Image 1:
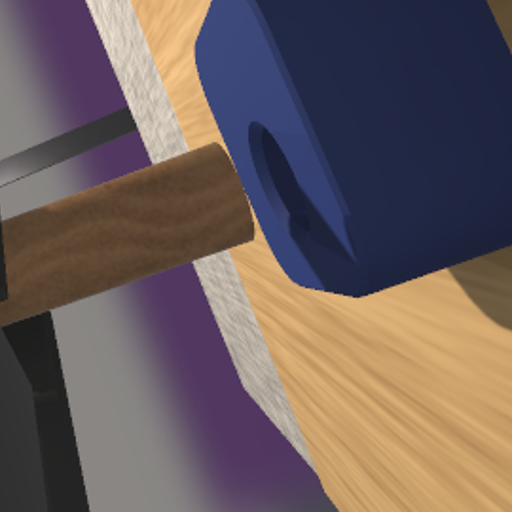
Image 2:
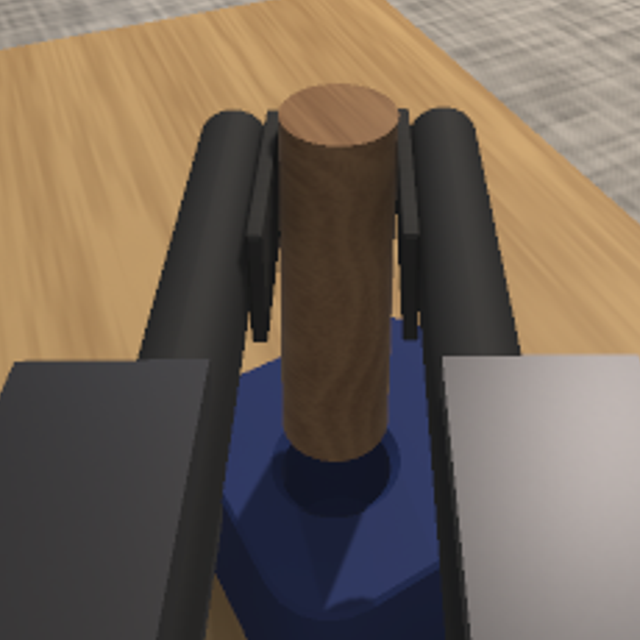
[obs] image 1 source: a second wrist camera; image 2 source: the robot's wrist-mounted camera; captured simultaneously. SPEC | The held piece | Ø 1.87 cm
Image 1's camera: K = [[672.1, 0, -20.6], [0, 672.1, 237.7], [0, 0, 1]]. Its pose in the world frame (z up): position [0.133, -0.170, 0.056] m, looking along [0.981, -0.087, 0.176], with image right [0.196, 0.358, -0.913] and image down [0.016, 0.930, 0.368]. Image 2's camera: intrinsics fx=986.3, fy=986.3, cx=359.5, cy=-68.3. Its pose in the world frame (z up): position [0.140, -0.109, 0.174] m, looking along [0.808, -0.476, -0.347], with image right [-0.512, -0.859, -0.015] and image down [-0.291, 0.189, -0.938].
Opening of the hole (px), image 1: (277, 182)
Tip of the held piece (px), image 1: (232, 191)
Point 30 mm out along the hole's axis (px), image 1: (111, 246)
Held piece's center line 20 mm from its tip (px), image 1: (123, 230)
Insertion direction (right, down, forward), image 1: [0.91, -0.37, -0.18]
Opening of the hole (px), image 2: (335, 459)
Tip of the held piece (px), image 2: (335, 416)
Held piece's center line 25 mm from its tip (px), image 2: (336, 302)
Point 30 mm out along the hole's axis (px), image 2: (331, 323)
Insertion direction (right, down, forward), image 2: [0.01, 0.94, 0.35]
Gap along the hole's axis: 6.9 mm
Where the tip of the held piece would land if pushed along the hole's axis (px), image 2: (335, 446)
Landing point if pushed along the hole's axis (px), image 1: (270, 176)
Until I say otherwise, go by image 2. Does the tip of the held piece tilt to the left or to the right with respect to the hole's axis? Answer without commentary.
Left
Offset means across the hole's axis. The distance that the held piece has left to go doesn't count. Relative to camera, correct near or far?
Near
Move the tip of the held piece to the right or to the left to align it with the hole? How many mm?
0.1 mm left
